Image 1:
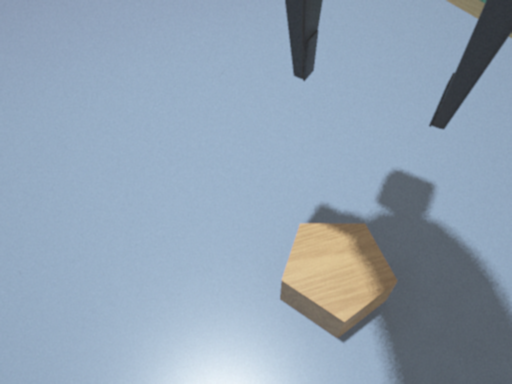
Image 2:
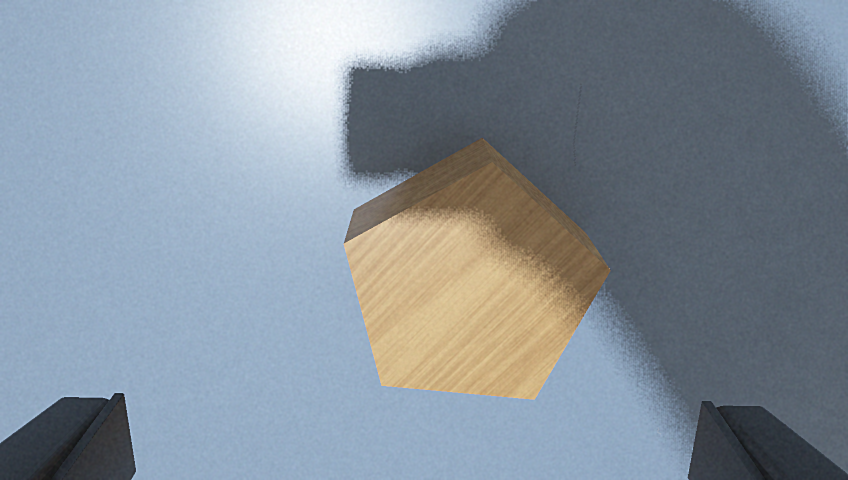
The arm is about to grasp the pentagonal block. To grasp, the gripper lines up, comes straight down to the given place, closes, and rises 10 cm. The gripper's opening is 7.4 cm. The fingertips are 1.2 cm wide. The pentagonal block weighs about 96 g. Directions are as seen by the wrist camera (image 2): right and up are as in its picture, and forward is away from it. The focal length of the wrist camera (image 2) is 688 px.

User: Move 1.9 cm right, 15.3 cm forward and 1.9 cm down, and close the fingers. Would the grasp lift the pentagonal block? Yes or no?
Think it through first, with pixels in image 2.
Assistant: Open fingertips: (370, 364) and (579, 367)
Their height above the table: 2.1 cm
Way in: clear.
The fingers overlap it by 1.4 cm from their tips.
Width at the pads: 5.5 cm
Once gripped, the pads press on it about 20° from head-on.
Weight: about 96 g
Center of mass: (468, 275), 3.4 cm horizontally from the middle of where it's gripped
The pads can hold that.
Answer: Yes

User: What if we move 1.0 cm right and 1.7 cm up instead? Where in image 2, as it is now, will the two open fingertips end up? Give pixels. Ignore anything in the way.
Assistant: (205, 303) and (767, 311)

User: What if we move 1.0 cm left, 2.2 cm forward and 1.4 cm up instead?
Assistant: (128, 310) and (579, 316)
